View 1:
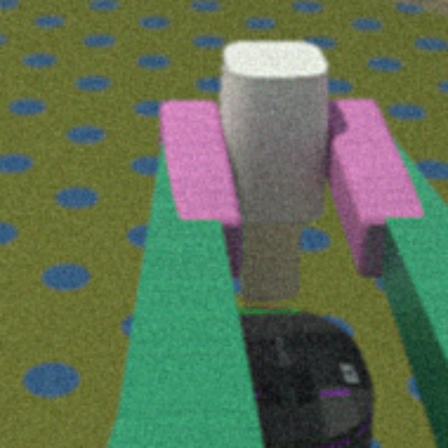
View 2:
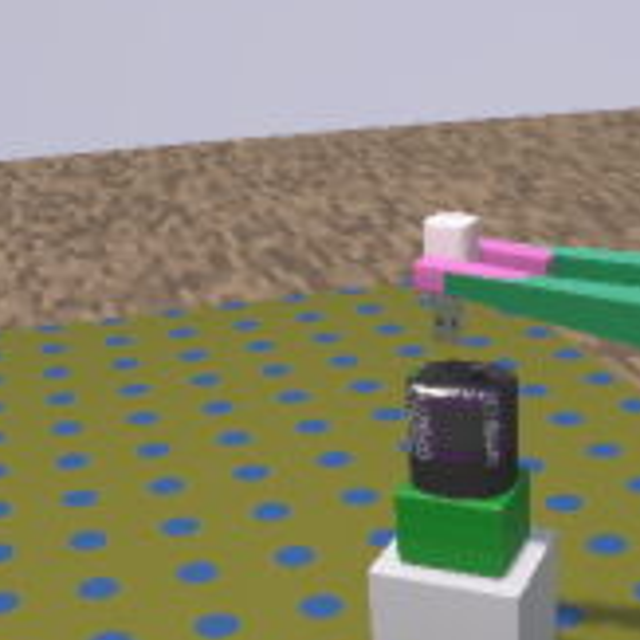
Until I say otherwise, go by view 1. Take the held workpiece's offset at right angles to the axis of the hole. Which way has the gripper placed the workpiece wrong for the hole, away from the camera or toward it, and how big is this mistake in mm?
Away from the camera, 5.5 mm.

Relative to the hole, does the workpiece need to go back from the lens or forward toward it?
Forward toward the lens, 5.5 mm.

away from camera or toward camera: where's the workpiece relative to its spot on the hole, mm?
away from camera, 5.5 mm

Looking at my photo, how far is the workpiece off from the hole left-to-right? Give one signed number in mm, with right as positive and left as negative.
-3.2 mm
